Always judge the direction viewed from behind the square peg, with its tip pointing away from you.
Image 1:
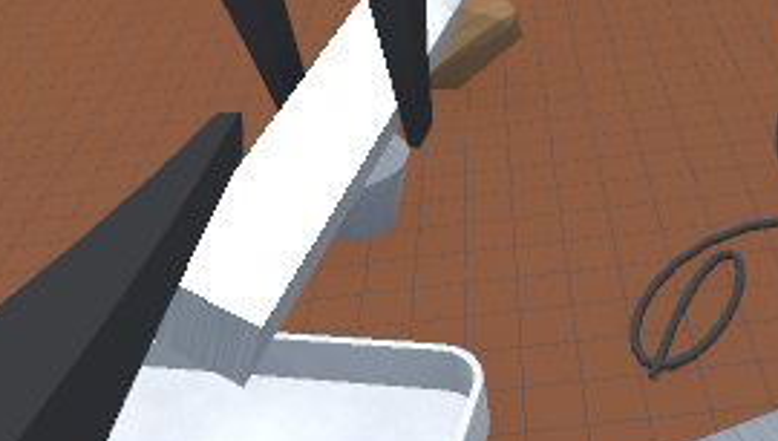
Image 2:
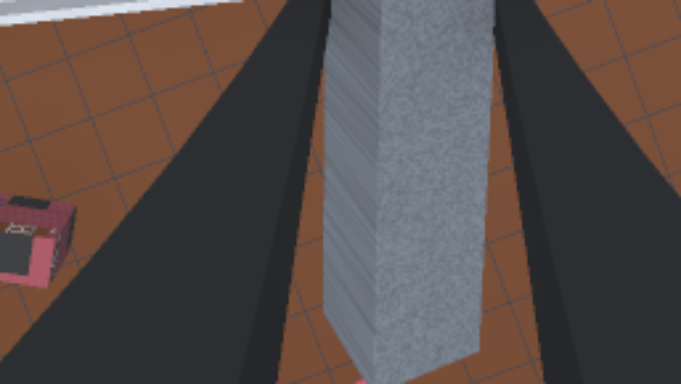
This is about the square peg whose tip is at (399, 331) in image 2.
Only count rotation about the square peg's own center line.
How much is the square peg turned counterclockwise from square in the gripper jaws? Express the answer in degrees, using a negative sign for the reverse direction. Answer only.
+28
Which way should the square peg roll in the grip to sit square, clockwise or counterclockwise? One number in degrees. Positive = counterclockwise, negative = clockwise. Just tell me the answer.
-28
